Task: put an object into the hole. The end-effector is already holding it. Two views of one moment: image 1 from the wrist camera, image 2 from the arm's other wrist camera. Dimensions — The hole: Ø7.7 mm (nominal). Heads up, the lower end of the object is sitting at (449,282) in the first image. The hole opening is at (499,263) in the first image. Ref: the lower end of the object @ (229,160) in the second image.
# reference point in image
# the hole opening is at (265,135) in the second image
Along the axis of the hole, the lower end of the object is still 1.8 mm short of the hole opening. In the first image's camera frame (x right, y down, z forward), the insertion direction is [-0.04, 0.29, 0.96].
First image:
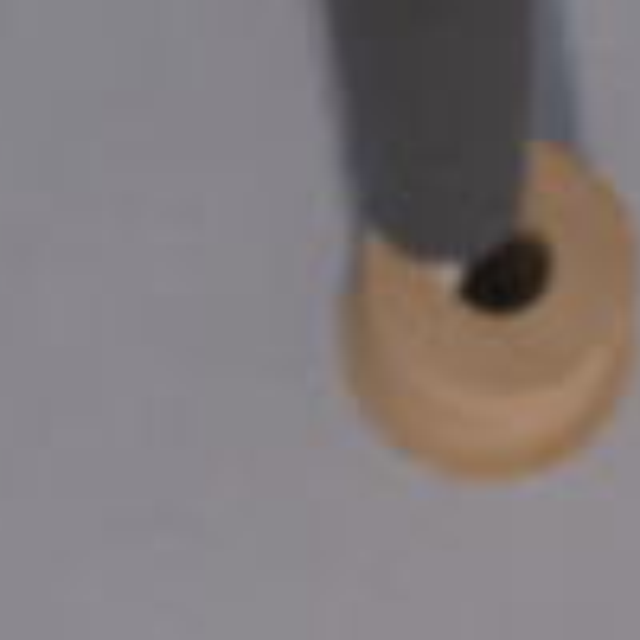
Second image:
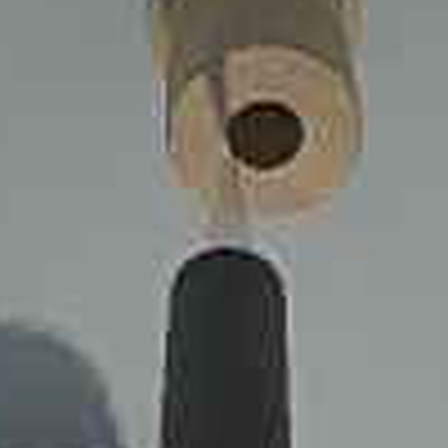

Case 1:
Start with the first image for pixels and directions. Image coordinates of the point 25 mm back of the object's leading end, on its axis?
(443,186)
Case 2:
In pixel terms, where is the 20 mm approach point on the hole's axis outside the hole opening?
(510,193)
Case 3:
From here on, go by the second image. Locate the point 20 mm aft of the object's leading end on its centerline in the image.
(228,266)
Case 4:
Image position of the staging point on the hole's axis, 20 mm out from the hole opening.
(274,241)
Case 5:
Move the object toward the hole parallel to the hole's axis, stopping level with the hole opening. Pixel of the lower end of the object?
(229,152)
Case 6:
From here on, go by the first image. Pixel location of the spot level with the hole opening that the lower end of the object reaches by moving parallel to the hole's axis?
(449,288)
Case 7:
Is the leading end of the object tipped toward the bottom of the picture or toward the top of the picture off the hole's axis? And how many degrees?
1 degree down
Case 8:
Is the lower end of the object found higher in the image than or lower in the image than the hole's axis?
Lower
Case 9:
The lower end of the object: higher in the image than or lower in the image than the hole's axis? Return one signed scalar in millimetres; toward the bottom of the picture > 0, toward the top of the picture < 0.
2
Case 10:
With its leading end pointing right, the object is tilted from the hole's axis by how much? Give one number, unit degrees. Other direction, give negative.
2
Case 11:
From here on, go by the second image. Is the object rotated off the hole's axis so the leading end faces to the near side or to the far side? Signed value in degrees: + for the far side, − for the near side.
1
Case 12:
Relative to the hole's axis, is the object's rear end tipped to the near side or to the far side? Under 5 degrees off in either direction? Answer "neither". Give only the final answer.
neither
